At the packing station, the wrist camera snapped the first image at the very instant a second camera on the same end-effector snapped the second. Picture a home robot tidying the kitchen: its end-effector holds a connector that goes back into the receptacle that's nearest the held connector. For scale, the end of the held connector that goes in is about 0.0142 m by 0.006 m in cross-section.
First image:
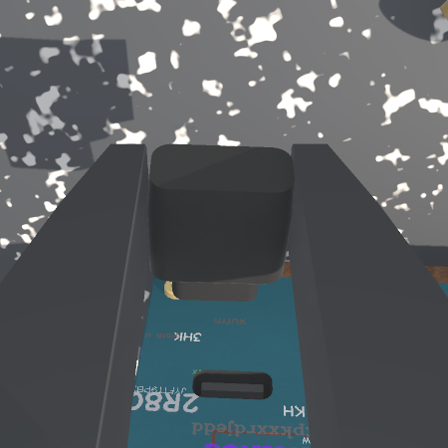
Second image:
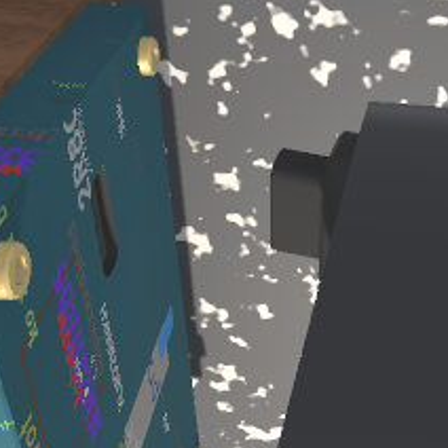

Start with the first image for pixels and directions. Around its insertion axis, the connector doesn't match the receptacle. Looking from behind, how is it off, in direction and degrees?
Counter-clockwise by 3°

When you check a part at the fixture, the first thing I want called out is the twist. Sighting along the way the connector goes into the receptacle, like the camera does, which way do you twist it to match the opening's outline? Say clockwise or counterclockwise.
clockwise

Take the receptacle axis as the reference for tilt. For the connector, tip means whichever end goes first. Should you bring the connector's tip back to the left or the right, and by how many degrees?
The right, 2°

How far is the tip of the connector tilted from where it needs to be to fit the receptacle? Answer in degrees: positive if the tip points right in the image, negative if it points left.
-2°

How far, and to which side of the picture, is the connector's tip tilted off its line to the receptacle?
2° to the left

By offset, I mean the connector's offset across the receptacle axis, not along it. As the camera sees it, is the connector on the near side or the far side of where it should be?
the far side

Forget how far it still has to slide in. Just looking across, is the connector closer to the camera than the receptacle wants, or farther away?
farther away

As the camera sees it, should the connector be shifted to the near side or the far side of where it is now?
the near side

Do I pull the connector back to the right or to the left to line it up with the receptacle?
right

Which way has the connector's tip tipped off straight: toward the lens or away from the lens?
Away from the lens, by 10°.

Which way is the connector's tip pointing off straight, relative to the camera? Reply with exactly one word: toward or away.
away
